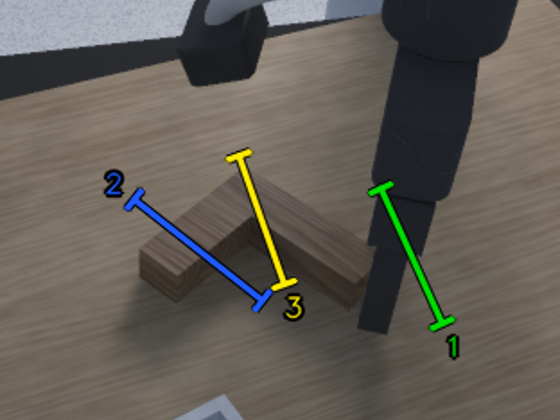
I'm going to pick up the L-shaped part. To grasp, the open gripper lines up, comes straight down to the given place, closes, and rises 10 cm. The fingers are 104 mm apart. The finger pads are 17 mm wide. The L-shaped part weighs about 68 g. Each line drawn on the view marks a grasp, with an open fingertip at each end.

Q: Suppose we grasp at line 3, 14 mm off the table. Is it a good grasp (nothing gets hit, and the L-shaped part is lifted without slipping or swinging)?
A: Yes.
